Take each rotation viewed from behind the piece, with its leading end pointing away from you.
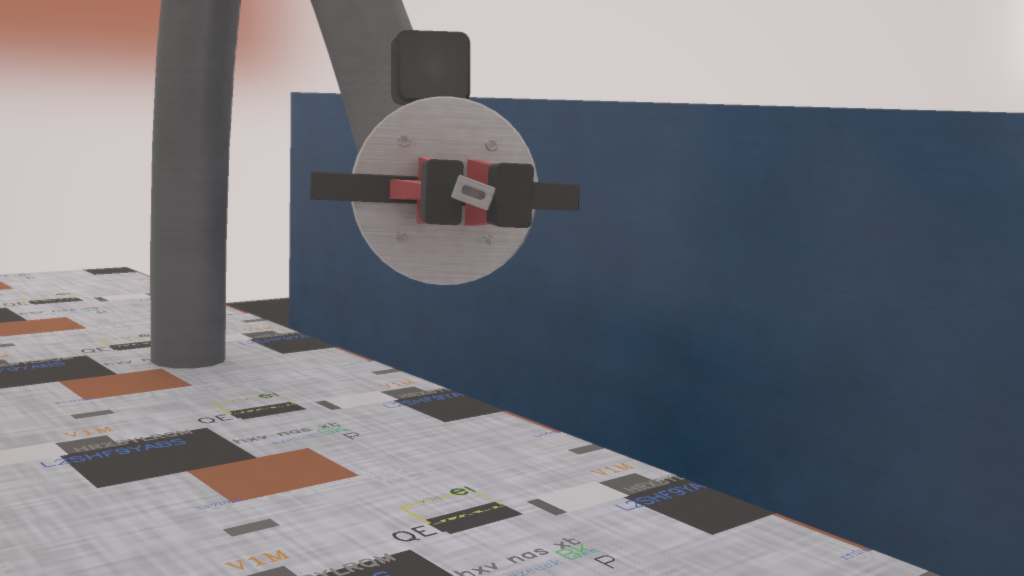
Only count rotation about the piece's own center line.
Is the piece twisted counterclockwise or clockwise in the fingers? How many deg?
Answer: 18 deg counterclockwise

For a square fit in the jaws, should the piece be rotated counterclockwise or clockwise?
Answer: Clockwise
